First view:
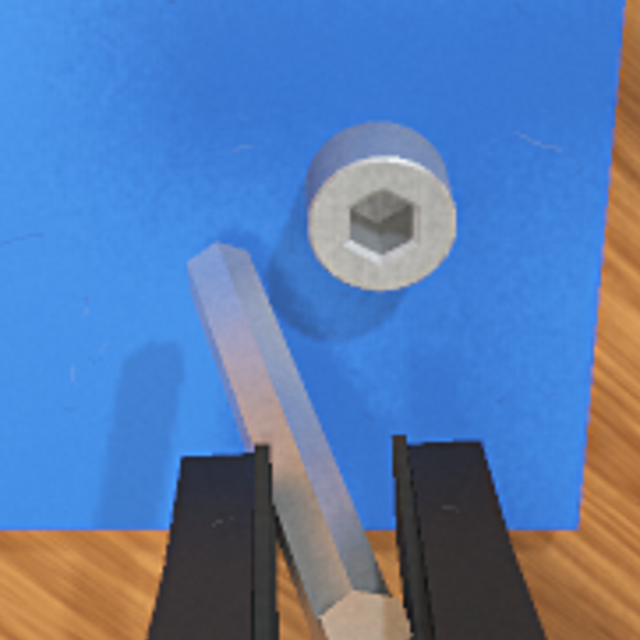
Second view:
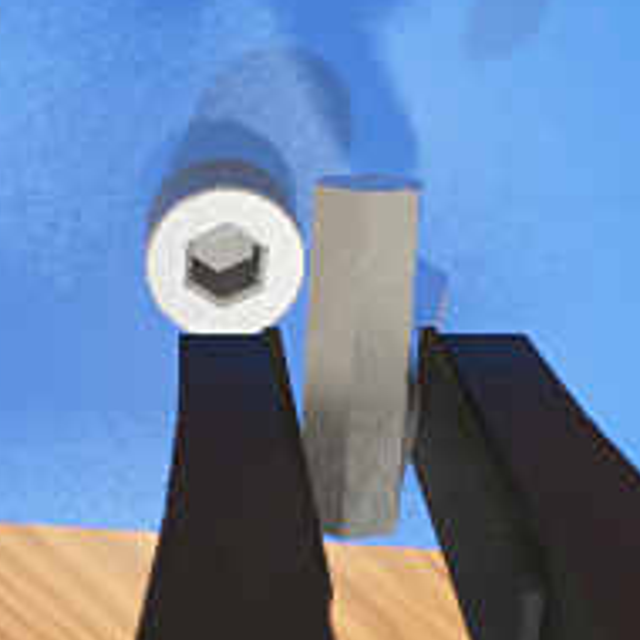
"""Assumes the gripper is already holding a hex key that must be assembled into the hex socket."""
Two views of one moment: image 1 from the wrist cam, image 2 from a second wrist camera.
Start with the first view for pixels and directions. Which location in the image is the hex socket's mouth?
[382, 226]

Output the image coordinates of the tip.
[217, 268]

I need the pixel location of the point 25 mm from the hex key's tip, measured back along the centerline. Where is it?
[272, 411]

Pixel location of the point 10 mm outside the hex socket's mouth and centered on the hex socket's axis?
[388, 267]

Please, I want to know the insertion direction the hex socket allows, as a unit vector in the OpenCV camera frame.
[-0.01, -0.37, 0.93]

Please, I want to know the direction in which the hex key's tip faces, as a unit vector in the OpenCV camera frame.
[-0.26, -0.48, 0.84]

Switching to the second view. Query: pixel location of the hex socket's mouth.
[225, 266]

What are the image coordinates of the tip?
[413, 291]

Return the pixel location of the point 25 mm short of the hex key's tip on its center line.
[391, 352]

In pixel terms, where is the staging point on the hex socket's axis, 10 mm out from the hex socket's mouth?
[230, 300]

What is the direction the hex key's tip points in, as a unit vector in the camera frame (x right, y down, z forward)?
[0.23, -0.30, 0.93]

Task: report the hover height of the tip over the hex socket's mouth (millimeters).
7.6

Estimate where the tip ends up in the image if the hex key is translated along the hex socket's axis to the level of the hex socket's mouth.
[402, 265]

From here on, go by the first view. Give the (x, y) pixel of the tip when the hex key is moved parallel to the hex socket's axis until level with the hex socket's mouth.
[219, 237]

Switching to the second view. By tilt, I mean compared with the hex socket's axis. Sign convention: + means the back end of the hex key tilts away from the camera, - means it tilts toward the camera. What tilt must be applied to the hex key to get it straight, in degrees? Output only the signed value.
+12.2

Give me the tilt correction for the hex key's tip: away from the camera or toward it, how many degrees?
Toward the camera, 12.2°

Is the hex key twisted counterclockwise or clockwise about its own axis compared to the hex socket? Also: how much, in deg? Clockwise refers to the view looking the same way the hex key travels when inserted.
4.1 deg counterclockwise

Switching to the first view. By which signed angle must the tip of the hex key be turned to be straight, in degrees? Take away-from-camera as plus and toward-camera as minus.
+8.2°

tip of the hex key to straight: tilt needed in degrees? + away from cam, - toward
+8.2°
